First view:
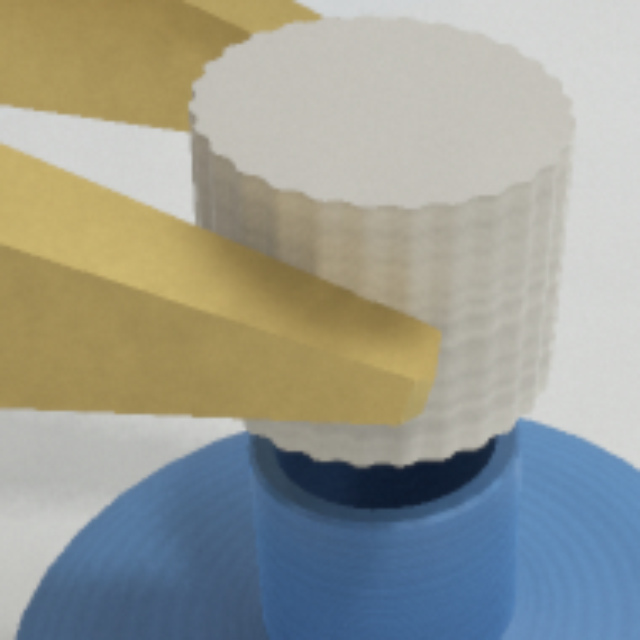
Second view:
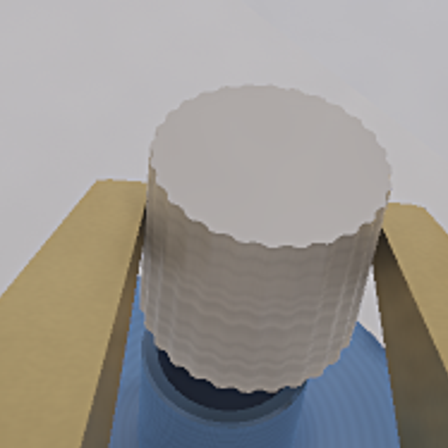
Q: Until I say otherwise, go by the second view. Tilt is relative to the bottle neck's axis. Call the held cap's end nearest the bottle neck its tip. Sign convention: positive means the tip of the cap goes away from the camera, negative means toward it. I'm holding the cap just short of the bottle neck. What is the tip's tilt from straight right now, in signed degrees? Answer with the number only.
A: -2.5
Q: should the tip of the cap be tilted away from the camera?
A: yes
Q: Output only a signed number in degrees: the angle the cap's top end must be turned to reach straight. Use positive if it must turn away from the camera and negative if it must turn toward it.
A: -2.5
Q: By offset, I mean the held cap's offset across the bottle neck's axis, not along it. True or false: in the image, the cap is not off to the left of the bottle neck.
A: True
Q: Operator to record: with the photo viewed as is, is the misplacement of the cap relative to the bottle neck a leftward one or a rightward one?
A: Rightward
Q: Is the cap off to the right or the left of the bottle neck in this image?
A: The right
